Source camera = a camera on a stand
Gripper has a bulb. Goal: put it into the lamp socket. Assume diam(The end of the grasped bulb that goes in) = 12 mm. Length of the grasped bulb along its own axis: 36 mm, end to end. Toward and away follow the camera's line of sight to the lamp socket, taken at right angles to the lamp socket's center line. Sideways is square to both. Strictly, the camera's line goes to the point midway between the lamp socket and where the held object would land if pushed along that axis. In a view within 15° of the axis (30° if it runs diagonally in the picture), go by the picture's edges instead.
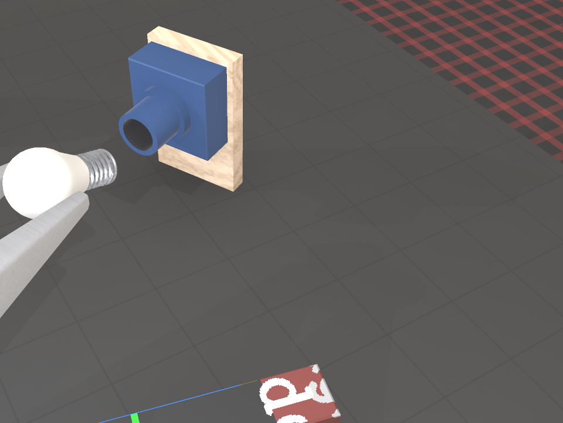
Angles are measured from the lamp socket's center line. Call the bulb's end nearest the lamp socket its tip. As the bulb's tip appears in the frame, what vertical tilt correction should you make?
Tip tilted up

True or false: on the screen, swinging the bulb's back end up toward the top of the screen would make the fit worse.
True

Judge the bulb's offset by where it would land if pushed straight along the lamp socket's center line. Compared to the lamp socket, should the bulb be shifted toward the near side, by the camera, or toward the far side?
Toward the far side, 1 mm.

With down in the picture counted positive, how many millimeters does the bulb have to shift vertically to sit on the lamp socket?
-1 mm

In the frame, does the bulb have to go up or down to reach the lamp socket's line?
It has to go up in the frame.

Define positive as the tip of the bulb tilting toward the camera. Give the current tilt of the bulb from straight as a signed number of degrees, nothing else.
-9
